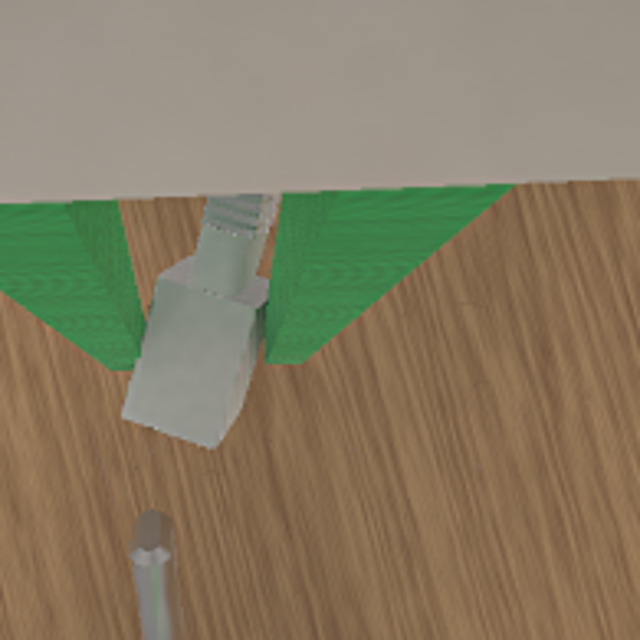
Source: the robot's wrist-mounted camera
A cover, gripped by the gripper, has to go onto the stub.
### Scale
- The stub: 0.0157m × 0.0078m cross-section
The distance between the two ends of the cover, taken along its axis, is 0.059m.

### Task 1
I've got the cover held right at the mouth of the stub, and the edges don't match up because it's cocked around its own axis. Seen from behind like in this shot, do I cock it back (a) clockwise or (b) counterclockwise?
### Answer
b
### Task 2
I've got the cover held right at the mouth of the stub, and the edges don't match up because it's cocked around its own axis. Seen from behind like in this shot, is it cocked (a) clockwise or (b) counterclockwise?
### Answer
a
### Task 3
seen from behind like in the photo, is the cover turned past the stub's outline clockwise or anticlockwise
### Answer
clockwise
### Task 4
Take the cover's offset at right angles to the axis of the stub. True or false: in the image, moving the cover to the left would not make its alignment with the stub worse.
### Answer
True
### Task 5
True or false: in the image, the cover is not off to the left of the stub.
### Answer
True
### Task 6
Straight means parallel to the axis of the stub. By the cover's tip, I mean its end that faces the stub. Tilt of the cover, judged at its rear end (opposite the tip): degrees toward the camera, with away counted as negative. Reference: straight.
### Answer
-13°
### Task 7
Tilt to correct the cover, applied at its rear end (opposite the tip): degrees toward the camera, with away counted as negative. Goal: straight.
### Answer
13°
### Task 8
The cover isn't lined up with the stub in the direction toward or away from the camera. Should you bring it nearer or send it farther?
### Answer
Nearer
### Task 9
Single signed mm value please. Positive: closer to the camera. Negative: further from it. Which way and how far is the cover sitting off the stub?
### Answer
-5
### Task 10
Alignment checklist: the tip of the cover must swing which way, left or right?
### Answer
right
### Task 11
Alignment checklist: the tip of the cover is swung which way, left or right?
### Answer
left
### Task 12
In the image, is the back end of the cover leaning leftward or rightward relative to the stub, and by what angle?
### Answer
Rightward, 20°
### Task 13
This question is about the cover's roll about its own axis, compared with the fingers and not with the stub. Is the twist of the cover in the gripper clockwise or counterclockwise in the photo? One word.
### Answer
clockwise
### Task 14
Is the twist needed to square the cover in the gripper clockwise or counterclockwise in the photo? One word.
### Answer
counterclockwise
